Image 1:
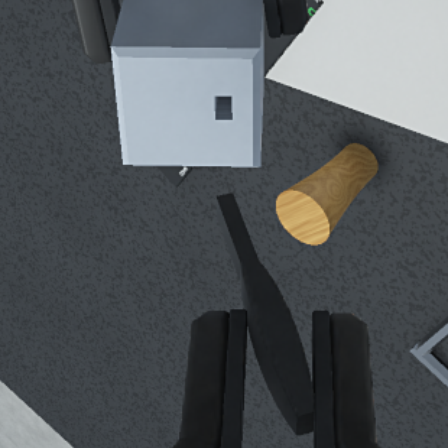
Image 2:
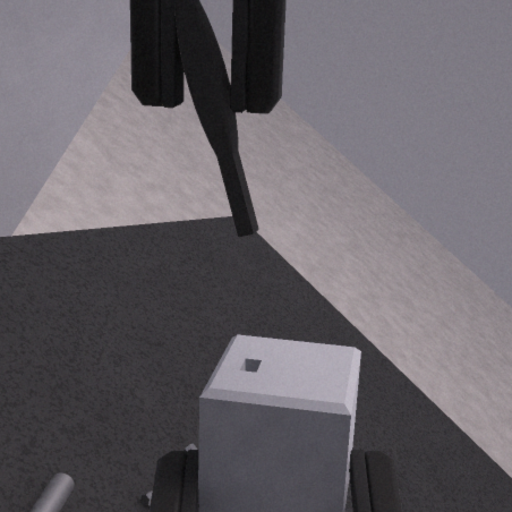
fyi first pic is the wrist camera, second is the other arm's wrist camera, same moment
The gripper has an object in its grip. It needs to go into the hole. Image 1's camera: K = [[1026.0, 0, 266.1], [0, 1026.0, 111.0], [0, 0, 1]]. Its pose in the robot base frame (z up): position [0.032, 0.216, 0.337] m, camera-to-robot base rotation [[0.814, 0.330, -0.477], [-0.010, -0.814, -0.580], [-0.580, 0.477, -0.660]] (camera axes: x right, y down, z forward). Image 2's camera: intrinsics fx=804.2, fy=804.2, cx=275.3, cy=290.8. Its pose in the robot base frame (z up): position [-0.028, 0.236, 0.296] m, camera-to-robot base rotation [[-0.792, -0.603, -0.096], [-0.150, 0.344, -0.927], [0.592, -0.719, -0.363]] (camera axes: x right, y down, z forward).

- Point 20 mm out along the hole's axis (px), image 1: (214, 199)
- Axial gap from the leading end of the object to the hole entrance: 20 mm
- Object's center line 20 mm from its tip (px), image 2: (211, 91)
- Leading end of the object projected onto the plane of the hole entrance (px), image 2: (244, 361)
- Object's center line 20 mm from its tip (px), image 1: (270, 329)
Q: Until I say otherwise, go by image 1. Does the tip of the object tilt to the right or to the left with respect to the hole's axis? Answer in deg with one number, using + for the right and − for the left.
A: -19
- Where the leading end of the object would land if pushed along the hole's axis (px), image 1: (231, 114)
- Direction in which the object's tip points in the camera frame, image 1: [-0.30, -0.65, 0.70]
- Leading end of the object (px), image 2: (248, 233)
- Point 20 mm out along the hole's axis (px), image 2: (255, 234)
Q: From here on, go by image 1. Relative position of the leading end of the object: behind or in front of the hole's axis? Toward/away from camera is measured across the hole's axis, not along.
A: Behind
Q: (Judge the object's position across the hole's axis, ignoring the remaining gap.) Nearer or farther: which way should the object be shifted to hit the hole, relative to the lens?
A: Nearer
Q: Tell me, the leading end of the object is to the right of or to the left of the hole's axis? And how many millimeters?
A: 1 mm right
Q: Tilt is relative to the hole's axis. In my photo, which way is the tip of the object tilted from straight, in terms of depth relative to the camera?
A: Toward the camera
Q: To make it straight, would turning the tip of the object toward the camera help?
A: No
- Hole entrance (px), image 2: (250, 365)
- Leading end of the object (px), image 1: (224, 204)
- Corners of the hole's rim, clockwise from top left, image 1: (214, 96), (231, 96), (232, 120), (215, 120)
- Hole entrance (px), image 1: (223, 108)
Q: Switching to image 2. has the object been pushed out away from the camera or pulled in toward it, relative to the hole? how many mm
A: pushed out away from the camera, 1 mm
